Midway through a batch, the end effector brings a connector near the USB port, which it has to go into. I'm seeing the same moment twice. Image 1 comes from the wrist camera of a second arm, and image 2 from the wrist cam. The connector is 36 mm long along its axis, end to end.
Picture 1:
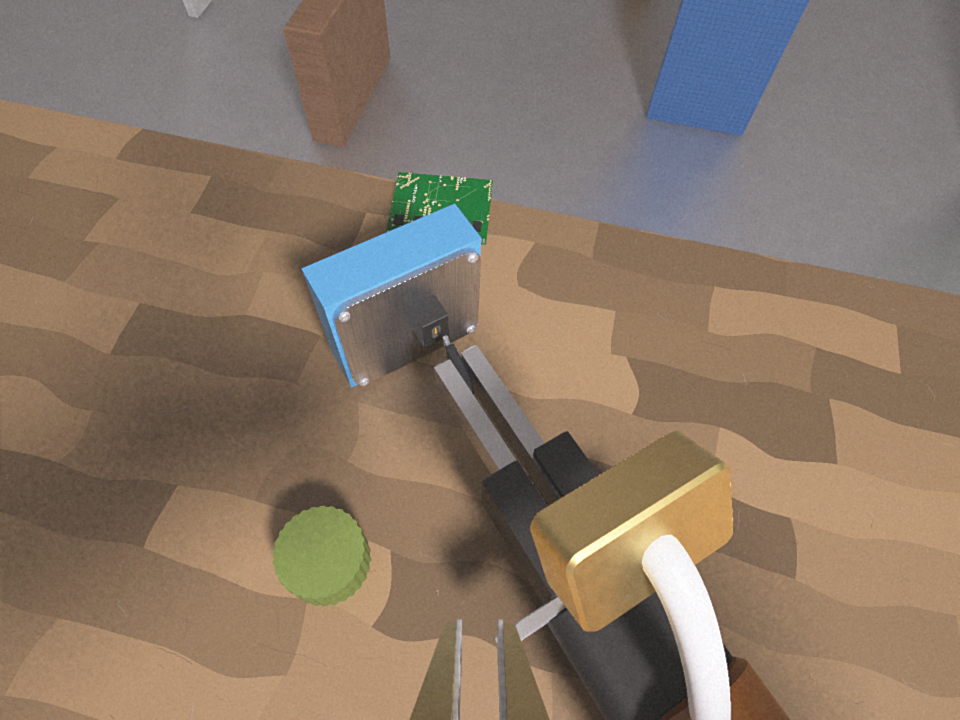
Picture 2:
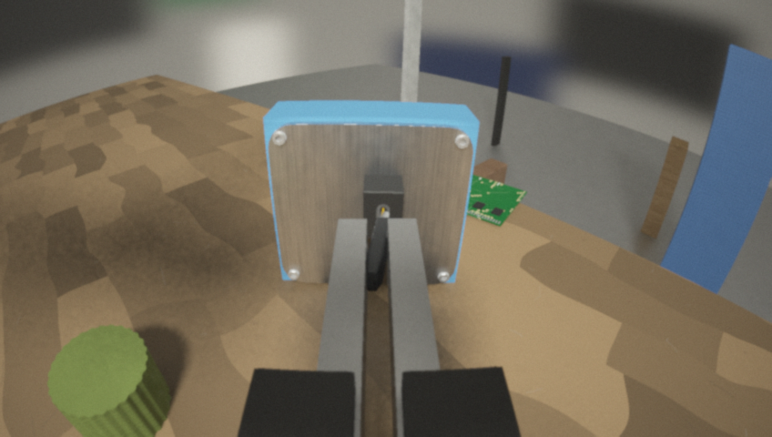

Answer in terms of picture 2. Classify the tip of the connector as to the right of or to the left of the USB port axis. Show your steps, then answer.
Tip at (385, 220), USB port at (382, 216)
Gap along the axis ≈ 8.4 mm
Pushed straight in, it lands at (385, 209)
Its miss has a component of 2.7 px to the right
Scale that way ≈ 2.52 px/mm
Offset = 2.7 / 2.52 = 1.1 mm
So: right

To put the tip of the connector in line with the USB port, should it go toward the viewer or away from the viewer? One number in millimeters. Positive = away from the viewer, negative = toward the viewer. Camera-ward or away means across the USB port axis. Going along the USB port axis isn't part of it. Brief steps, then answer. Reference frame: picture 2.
Picture 2: tip at (385, 220), USB port at (382, 216)
Picture 1: tip at (445, 339), USB port at (436, 331)
Let g be the gap along the axis, d the offset away from picture 2's camera, and s the offset to the right in picture 2
s ≈ 1.1 mm
In picture 2 it looks 1.7 mm out along the axis: 0.51 g + 0.86 d - 0.01 s = 1.7
In picture 1 it looks 6.0 mm out along the axis: 0.88 g + 0.47 d + 0.1 s = 6.0
Solving: g = 8.2 mm, d = -2.9 mm
So: 2.9

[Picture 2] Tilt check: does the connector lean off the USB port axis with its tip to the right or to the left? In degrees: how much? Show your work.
Tip at (385, 220)
30 mm back along its center line: (374, 270)
If it were straight, that would be at (387, 270)
The difference has a component of 13.2 px to the left
At about 3.2 px/mm, that's 13.2 / 3.2 = 4.1 mm
Its back end leans asin(4.1 / 30) = 8° that way, so its tip points to the right
So: right, 8 deg

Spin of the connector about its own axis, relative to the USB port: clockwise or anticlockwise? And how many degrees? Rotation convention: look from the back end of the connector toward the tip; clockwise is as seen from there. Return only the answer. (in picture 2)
anticlockwise, 2 deg

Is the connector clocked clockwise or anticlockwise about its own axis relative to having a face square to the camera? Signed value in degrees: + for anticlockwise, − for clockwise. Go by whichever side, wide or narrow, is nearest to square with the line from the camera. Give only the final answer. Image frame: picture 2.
11
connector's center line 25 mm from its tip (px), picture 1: (462, 377)
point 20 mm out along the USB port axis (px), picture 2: (383, 245)
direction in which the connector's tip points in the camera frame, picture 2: [0.13, -0.51, 0.85]
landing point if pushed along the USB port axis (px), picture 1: (437, 328)

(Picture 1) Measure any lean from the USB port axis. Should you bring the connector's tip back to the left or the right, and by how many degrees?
The left, 8°
